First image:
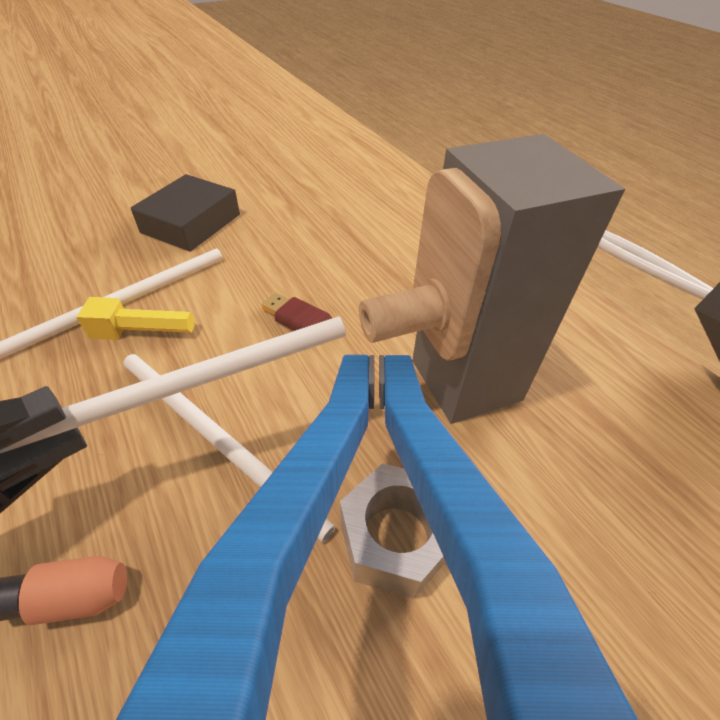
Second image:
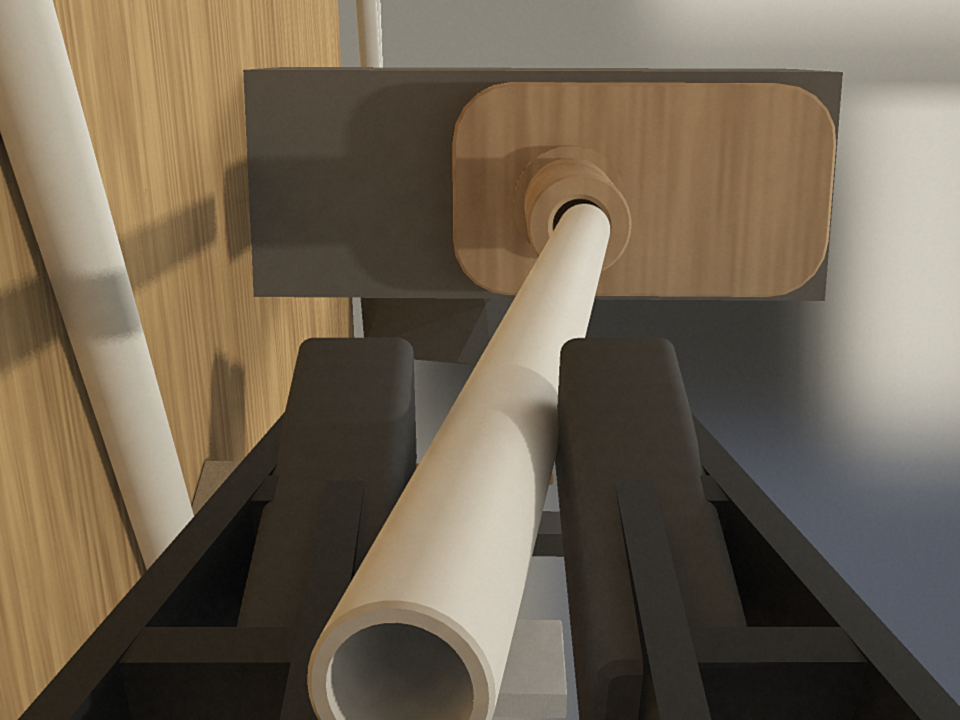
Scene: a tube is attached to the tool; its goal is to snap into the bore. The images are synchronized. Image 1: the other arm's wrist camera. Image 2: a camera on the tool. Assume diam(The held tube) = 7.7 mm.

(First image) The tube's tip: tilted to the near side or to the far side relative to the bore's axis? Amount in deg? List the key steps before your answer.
If it were straight, the tube would be seen about 76° from end-on
It's seen about 82° from end-on
Its back end leans 82 - 76 = 6° to the far side, so its tip points to the near side
Answer: near side, 6°

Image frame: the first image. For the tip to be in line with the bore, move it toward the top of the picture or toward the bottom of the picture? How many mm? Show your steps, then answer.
Tip at (342, 326), bore at (366, 322)
Gap along the axis ≈ 9.1 mm
Pushed straight in, it lands at (365, 320)
Its miss has a component of 1.6 px toward the top of the picture
Scale that way ≈ 2.69 px/mm
Offset = 1.6 / 2.69 = 0.6 mm
Answer: down, 0.6 mm

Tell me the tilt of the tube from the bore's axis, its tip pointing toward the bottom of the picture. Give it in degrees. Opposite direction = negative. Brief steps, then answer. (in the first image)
Tip at (342, 326)
50 mm back along its center line: (208, 371)
If it were straight, that would be at (203, 360)
The difference has a component of 11.5 px toward the bottom of the picture
At about 2.9 px/mm, that's 11.5 / 2.9 = 4.0 mm
Its back end leans asin(4.0 / 50) = 5° that way, so its tip points toward the top of the picture
Answer: -5

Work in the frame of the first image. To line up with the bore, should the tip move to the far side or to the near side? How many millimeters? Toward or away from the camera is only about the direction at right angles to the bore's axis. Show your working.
Tip at (342, 326), bore at (366, 322)
Gap along the axis ≈ 9.1 mm
Pushed straight in, it lands at (365, 320)
Its miss has a component of 0.4 px to the far side
Scale that way ≈ 0.77 px/mm
Offset = 0.4 / 0.77 = 0.5 mm
Answer: near side, 0.5 mm
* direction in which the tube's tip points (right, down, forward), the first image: [0.93, -0.33, 0.16]
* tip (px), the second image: (584, 229)
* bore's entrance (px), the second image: (579, 226)
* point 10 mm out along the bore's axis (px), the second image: (583, 235)
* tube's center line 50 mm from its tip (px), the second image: (558, 293)
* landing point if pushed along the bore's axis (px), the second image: (580, 221)
